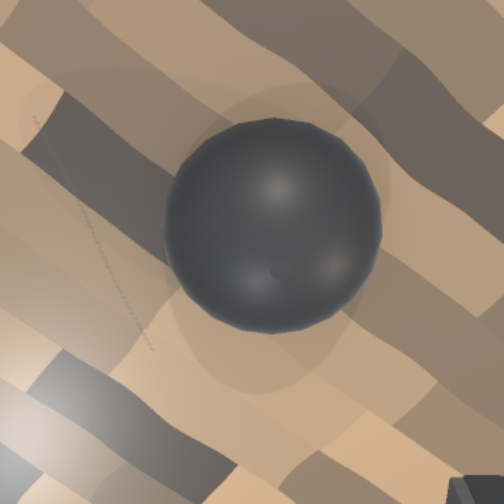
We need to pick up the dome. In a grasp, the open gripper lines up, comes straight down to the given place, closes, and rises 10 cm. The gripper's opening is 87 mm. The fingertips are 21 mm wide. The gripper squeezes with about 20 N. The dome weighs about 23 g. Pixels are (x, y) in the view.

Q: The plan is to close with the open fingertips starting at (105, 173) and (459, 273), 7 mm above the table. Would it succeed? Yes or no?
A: Yes
